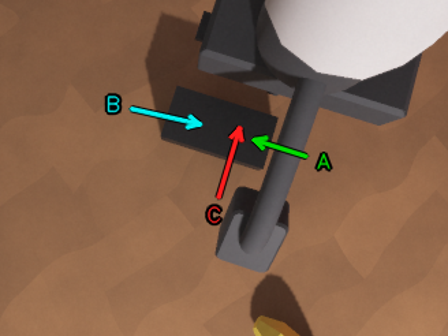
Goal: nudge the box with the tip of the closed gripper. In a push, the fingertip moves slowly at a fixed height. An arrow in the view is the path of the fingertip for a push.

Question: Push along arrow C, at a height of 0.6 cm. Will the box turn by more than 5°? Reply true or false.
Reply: true
